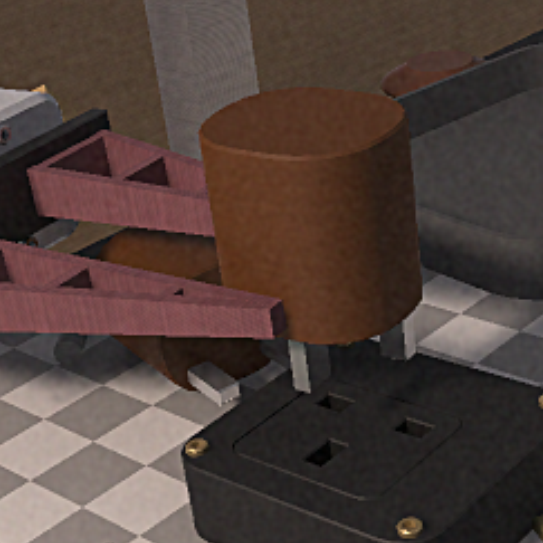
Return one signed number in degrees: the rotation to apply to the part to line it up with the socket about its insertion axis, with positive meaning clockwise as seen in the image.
6
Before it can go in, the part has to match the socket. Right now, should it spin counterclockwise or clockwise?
clockwise
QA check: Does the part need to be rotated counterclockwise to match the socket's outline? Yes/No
No
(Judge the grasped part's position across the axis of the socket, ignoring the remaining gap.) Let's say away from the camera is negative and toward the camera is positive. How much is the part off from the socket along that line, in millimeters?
-3.9 mm
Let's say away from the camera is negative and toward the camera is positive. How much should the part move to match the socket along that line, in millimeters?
+3.9 mm
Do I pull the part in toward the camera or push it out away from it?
Pull it in toward the camera, 3.9 mm.
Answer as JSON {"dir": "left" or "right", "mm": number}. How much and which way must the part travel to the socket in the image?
{"dir": "right", "mm": 1.2}
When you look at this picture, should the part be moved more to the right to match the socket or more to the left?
right
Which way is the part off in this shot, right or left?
It's off to the left.
